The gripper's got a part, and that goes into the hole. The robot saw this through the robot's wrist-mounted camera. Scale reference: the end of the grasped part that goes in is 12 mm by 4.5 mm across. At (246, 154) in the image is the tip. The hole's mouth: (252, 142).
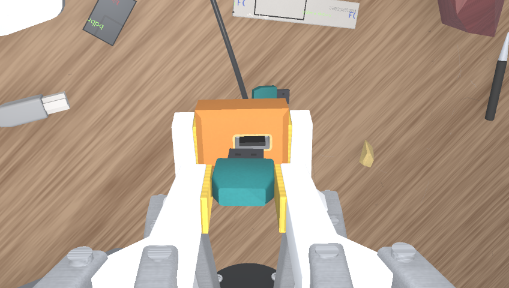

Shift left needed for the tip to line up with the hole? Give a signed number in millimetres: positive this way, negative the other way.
-2

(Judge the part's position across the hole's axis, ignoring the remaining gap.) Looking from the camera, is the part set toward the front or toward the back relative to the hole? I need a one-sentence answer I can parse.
It is set toward the back.

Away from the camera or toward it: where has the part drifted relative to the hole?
Away from it

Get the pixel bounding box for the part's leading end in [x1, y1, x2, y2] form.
[229, 148, 263, 160]

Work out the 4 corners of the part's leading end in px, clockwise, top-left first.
(229, 148), (263, 148), (263, 160), (229, 159)

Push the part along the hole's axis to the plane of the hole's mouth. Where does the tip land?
(246, 147)

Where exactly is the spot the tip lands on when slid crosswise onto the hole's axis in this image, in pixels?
(252, 149)
